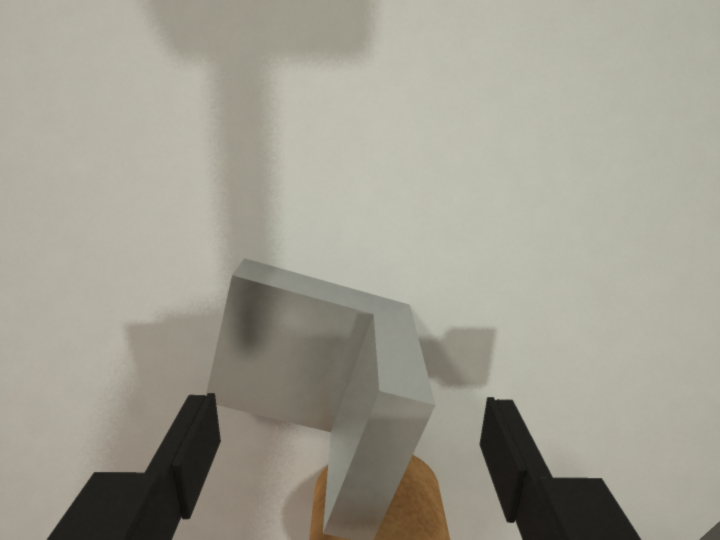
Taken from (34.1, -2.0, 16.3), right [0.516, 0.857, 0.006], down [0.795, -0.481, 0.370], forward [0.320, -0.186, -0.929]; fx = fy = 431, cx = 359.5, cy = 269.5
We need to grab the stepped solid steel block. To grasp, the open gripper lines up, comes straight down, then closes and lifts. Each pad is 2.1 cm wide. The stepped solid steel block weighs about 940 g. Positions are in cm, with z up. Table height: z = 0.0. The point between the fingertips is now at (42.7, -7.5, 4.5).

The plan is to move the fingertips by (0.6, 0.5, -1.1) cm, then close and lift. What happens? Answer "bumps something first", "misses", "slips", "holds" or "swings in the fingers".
holds
